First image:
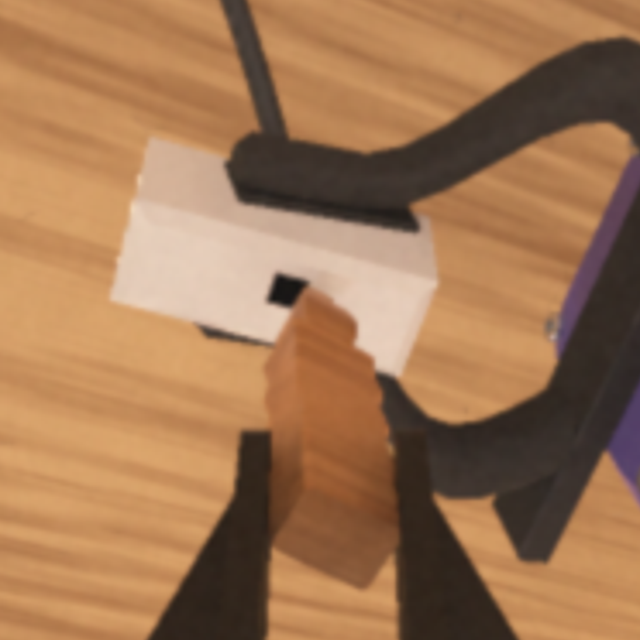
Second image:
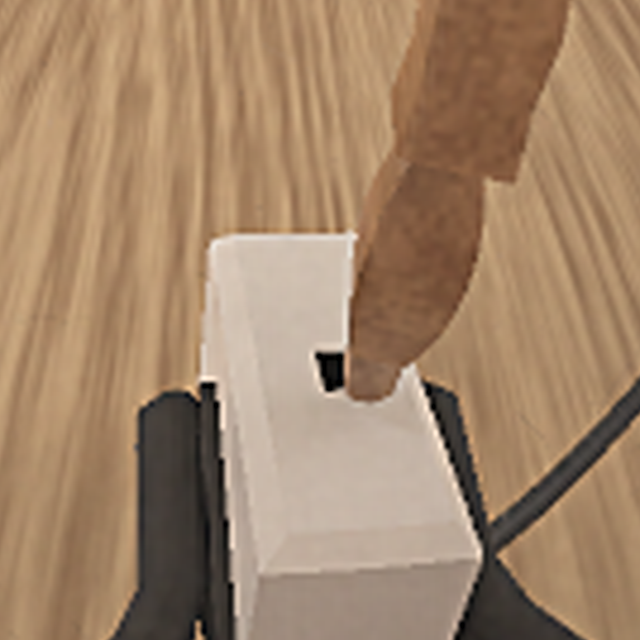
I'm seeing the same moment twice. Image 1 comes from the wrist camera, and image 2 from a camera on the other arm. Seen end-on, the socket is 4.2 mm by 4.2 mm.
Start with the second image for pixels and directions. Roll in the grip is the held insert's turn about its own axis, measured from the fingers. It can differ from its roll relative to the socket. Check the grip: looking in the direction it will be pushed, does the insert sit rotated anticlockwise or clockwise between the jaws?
It sits rotated clockwise between the jaws.
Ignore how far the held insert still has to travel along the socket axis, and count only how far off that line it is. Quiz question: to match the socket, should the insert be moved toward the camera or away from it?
Away from it
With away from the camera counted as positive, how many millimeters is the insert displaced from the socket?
-3 mm
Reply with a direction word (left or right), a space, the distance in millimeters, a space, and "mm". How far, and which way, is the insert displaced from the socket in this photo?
right 1 mm
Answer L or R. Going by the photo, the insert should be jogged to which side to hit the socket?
L
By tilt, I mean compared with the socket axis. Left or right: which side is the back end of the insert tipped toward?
Right
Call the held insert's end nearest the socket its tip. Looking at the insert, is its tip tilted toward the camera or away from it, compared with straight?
toward
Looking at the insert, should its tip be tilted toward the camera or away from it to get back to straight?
away
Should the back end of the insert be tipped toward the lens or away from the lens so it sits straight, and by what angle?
Toward the lens, 3°
